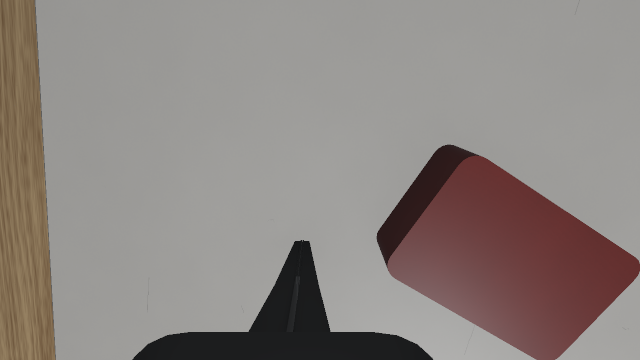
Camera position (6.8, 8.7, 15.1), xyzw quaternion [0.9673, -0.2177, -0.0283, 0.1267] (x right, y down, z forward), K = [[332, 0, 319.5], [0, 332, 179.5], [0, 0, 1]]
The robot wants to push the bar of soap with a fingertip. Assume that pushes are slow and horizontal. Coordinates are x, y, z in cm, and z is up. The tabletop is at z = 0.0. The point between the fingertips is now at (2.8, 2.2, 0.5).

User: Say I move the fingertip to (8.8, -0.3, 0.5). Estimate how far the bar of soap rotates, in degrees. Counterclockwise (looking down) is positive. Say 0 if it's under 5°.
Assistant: 0

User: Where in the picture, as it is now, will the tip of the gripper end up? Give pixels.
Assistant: (436, 247)

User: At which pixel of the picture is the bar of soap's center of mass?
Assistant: (497, 252)
